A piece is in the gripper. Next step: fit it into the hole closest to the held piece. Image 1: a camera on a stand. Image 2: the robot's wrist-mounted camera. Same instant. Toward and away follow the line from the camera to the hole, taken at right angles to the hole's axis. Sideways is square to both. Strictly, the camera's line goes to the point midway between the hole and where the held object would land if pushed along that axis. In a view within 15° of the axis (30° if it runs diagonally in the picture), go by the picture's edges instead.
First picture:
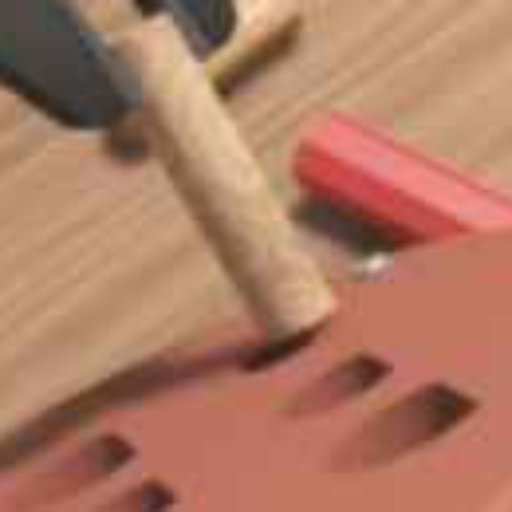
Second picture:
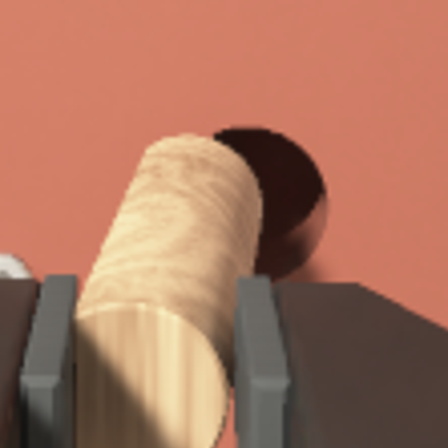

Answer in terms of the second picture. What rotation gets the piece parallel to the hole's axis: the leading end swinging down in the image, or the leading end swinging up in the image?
down
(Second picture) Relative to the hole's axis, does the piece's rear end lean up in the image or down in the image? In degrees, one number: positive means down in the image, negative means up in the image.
+4
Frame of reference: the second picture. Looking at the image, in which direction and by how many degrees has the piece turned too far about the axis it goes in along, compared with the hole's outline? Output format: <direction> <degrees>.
counterclockwise 13
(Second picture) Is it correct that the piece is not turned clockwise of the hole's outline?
Yes
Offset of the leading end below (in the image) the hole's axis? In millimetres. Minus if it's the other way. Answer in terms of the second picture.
-0.3
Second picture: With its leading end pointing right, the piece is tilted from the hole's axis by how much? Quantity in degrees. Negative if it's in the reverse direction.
+1
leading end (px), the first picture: (304, 321)
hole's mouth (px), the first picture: (282, 348)
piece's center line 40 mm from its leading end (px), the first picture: (163, 79)
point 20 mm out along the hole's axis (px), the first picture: (213, 230)
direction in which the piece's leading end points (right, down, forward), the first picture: [0.43, 0.85, 0.32]
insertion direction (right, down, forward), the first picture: [0.41, 0.83, 0.38]
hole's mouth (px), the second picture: (246, 206)
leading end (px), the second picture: (188, 206)
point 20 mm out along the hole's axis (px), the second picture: (239, 255)
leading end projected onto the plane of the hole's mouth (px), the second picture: (190, 203)
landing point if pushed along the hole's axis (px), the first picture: (309, 330)
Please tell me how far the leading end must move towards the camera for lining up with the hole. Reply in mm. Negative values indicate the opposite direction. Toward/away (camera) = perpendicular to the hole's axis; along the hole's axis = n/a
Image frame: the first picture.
+1.6
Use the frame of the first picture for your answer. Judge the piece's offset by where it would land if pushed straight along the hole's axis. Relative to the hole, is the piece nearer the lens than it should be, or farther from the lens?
Farther
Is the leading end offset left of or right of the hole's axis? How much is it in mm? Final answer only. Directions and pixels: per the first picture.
right, 4.7 mm
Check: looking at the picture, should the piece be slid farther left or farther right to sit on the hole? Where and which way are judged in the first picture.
Farther left
